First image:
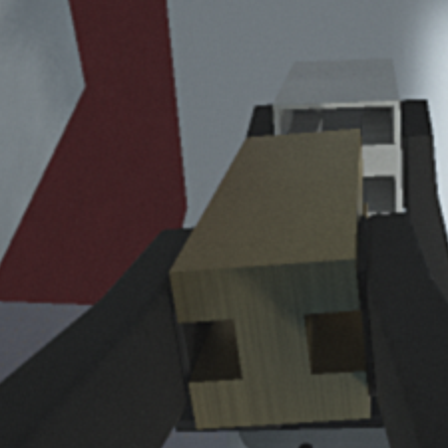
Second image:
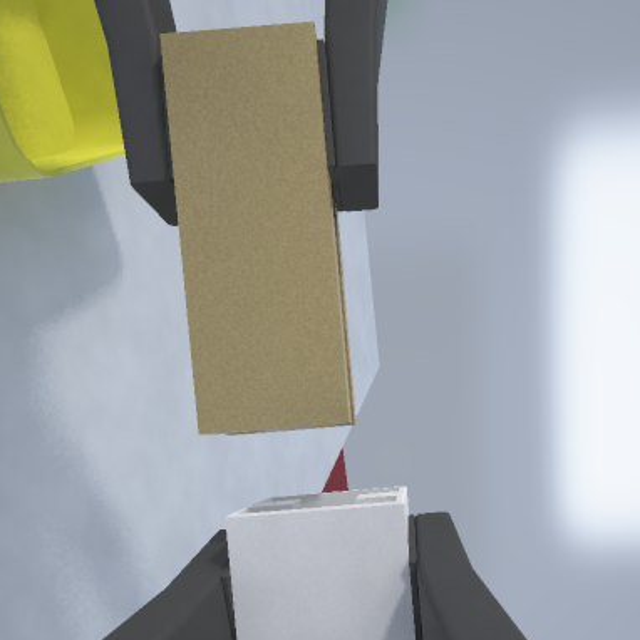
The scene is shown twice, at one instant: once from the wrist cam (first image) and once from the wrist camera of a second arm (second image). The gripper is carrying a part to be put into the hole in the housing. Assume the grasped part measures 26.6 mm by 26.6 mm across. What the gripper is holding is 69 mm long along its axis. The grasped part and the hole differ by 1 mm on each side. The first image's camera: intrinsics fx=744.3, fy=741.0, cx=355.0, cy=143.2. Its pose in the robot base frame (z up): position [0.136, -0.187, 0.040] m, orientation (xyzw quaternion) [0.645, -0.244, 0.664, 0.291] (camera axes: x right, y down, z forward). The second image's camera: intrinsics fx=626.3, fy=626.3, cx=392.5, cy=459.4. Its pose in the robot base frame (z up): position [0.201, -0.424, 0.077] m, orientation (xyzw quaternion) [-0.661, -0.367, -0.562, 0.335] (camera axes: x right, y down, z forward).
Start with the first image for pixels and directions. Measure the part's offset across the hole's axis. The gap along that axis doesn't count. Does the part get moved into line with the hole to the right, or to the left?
right
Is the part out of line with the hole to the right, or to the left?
left
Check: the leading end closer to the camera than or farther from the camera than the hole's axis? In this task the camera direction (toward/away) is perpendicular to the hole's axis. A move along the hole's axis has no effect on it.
farther
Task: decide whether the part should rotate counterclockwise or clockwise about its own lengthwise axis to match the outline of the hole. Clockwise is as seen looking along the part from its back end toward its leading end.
clockwise
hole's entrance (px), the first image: [338, 161]
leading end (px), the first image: [308, 186]
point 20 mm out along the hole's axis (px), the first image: [335, 189]
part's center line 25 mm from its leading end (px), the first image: [299, 228]
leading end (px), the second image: [286, 429]
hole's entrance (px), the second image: [326, 499]
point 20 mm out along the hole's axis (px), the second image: [317, 399]
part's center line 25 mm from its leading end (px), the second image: [274, 302]
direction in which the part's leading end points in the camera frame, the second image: [0.09, 1.00, 0.04]
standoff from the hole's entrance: 14.6 mm
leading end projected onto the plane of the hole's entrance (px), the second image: [292, 502]
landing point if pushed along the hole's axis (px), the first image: [313, 167]
